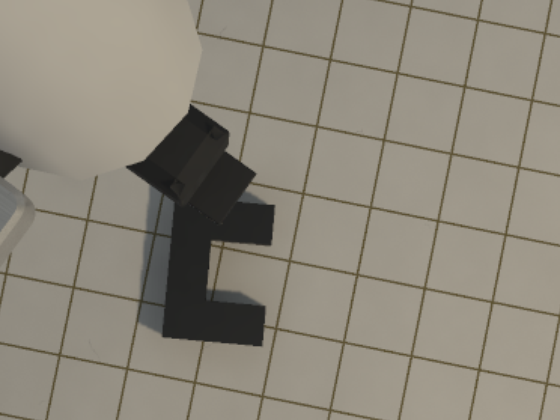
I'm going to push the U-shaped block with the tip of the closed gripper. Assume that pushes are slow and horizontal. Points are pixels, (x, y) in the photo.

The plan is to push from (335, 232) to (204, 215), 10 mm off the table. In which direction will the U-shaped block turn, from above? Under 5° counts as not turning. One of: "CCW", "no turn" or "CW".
CCW

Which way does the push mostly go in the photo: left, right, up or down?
left
